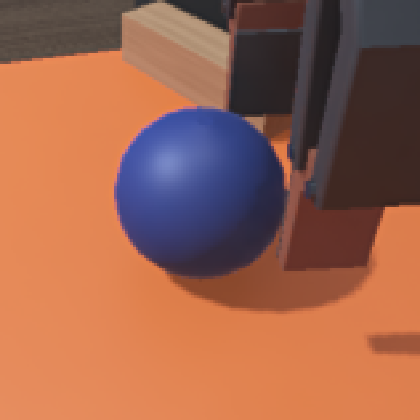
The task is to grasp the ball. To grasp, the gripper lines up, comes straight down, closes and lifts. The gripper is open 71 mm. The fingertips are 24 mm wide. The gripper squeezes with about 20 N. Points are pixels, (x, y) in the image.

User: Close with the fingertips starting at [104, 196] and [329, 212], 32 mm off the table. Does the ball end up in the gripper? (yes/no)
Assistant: yes
